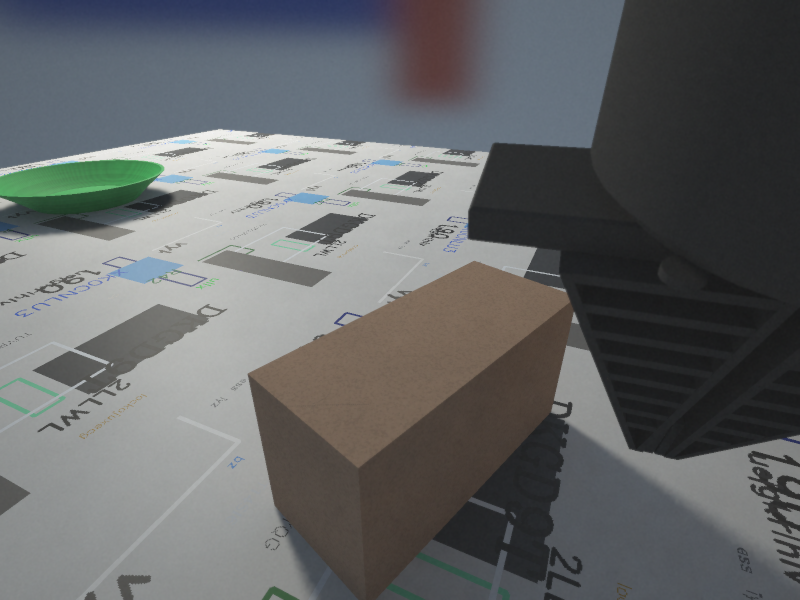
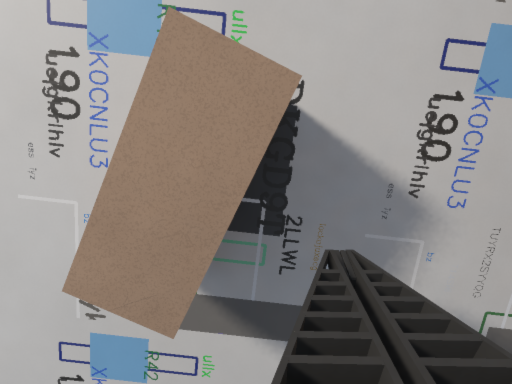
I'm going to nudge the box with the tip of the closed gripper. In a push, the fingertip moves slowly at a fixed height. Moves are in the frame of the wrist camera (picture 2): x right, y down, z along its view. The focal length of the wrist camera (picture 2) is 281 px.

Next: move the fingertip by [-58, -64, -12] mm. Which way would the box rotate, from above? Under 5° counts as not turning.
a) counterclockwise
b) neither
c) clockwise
a

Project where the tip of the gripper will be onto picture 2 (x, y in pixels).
[171, 68]

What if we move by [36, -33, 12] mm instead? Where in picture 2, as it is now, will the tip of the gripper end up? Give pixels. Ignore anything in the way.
[416, 169]

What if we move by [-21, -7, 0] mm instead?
[281, 235]

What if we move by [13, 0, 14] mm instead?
[358, 248]

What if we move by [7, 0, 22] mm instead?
[338, 244]

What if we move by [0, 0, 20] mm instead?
[325, 245]

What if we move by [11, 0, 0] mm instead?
[369, 255]

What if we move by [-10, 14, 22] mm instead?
[301, 275]
